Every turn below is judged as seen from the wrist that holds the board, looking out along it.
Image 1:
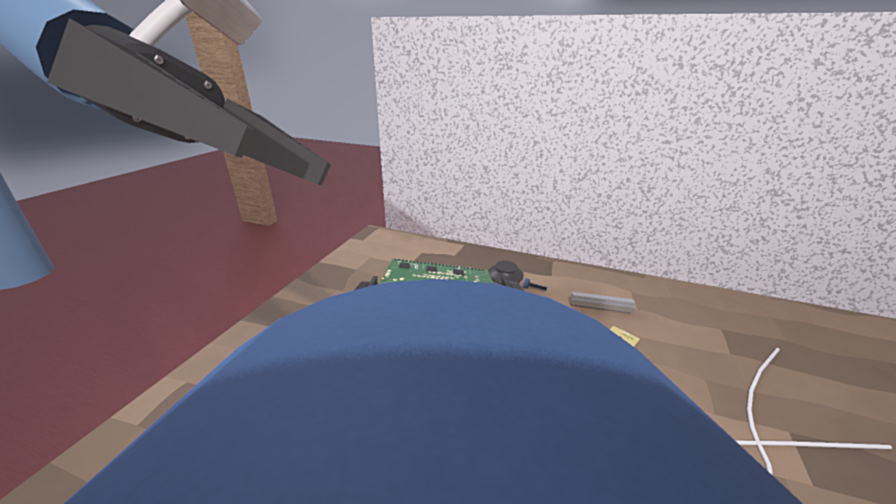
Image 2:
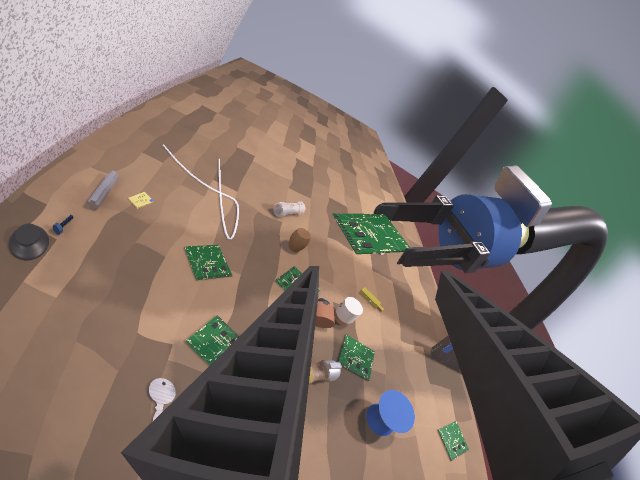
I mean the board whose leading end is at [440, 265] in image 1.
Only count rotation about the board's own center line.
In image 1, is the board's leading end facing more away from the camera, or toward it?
away

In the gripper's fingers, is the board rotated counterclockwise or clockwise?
clockwise

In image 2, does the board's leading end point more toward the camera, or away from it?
toward

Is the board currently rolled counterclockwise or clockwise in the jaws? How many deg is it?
7° clockwise
